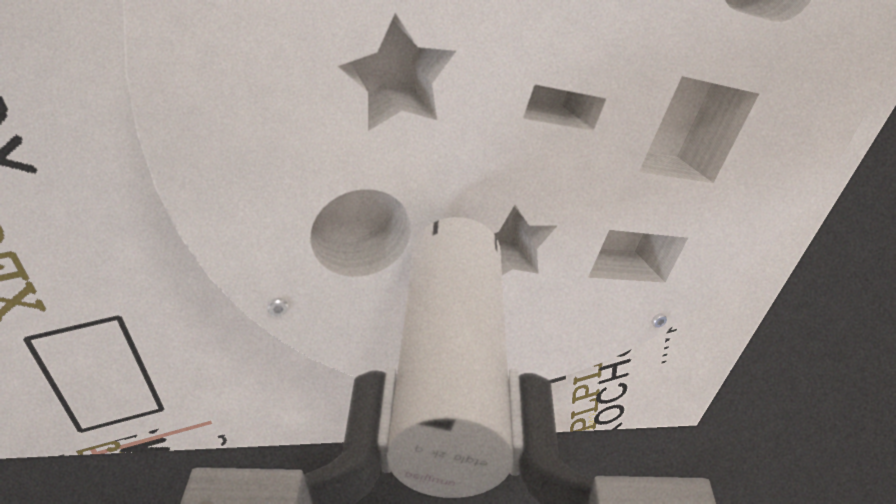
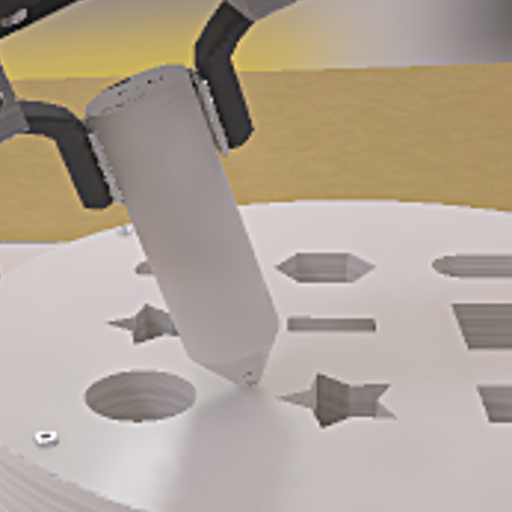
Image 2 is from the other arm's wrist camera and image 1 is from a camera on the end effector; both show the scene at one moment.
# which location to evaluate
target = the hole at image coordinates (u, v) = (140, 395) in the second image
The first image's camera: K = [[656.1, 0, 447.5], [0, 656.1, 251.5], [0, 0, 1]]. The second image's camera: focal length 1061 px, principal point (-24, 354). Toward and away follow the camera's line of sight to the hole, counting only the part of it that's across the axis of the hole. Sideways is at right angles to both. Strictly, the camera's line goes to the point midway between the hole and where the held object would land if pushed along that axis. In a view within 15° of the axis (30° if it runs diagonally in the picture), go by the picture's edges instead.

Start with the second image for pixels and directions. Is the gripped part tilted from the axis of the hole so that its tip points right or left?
right
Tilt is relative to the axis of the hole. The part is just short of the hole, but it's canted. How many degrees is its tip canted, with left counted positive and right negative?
-19°
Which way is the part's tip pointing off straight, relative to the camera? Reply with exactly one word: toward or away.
away
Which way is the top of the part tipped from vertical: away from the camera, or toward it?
toward
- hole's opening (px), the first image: (361, 234)
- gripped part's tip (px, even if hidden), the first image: (457, 225)
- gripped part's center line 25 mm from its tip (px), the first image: (455, 284)
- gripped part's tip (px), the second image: (250, 382)
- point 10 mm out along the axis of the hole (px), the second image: (138, 355)
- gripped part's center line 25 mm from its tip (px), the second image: (214, 291)
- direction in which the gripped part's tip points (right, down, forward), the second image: [0.42, 0.81, 0.41]
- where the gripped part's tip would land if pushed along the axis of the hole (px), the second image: (250, 386)
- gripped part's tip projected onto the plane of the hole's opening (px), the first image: (456, 223)
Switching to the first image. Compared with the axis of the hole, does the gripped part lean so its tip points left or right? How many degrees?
19 degrees right
